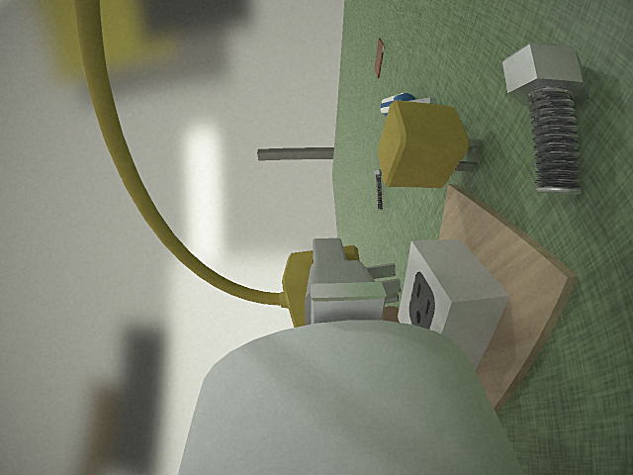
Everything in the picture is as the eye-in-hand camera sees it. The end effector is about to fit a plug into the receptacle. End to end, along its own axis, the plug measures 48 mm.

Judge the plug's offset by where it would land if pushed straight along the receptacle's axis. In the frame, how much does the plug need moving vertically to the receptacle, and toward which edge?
10.5 mm, toward the bottom edge

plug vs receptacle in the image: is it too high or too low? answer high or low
high

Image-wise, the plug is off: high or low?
High

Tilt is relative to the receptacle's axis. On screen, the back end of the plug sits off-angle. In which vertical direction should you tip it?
Up

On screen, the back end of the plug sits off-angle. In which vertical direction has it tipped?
Down

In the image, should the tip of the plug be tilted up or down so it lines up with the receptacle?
down

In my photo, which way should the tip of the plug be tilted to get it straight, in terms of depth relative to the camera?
Away from the camera

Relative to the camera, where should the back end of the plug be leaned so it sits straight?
Toward the camera

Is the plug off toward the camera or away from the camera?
toward the camera

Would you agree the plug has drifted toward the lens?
Yes
